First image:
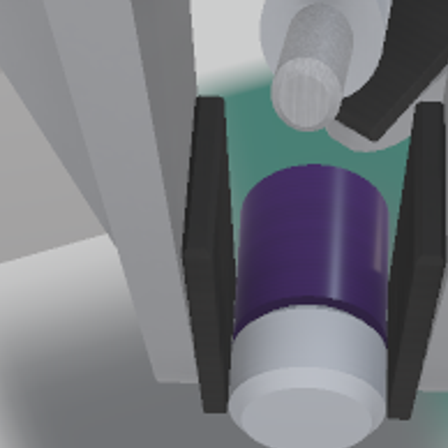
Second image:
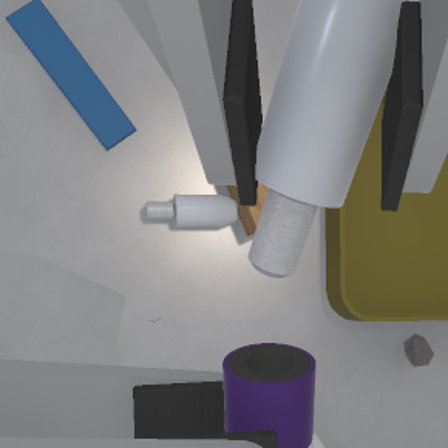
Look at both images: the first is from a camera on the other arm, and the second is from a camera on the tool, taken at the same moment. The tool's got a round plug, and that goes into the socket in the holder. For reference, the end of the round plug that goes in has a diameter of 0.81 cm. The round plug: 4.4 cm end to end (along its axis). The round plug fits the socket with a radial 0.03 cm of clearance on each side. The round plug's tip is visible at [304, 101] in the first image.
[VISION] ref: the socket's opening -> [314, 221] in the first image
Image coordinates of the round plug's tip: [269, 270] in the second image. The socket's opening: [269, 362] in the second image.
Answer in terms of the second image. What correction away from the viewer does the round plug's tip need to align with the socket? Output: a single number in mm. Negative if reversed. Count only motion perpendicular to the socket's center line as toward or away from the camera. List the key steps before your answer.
The second image: tip at [269, 270], socket at [269, 362]
The first image: tip at [304, 101], socket at [314, 221]
Let g be the gap along the axis, d the offset away from the second image's camera, and s the offset to the right in the second image
s ≈ 0.0 mm
In the second image it looks 15.1 mm out along the axis: 0.89 g + 0.45 d = 15.1
In the first image it looks -1.7 mm across the axis (right is positive): -0.97 d + 0.24 s = -1.7
Solving: g = 16.1 mm, d = 1.8 mm
So: -1.8
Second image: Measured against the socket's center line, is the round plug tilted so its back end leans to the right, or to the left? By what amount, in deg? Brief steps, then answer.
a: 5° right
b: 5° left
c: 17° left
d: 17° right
Tip at [269, 270]
30 mm back along its center line: [333, 77]
If it were straight, that would be at [269, 63]
The difference has a component of 63.3 px to the right
At about 7.12 px/mm, that's 63.3 / 7.12 = 8.9 mm
Its back end leans asin(8.9 / 30) = 17° that way, so its tip points to the left
So: d
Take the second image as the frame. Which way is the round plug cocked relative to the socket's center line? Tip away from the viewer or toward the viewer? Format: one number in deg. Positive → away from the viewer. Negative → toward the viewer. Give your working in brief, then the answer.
If it were straight, the round plug would be seen about 72° from end-on
It's seen about 70° from end-on
Its back end leans 72 - 70 = 2° toward the viewer, so its tip points away from the viewer
So: 2
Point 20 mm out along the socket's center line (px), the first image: [320, 69]
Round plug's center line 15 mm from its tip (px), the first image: [322, 32]
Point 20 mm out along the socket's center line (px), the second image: [269, 249]
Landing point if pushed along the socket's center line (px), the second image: [269, 358]
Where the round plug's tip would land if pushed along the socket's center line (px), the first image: [299, 223]
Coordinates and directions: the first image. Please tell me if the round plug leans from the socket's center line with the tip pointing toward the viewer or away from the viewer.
Toward
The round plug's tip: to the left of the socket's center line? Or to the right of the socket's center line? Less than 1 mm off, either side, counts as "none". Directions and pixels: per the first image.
Left
